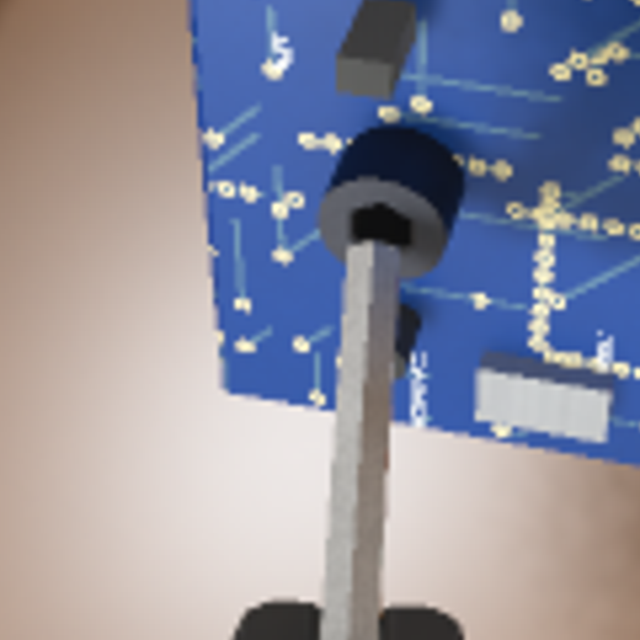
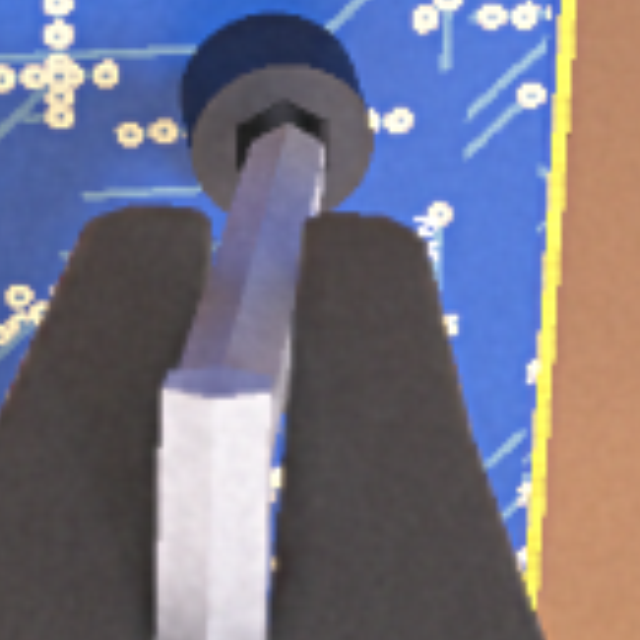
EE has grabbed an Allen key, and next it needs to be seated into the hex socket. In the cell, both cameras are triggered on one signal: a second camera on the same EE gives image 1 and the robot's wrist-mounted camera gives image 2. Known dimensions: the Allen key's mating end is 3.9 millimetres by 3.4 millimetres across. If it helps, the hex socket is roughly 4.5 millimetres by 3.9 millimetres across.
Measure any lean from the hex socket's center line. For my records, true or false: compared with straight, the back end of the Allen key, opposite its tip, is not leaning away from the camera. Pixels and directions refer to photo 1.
False
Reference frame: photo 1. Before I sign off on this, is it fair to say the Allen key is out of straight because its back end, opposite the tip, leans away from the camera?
Yes
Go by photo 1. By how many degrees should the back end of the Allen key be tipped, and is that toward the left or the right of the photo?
14°, toward the left.
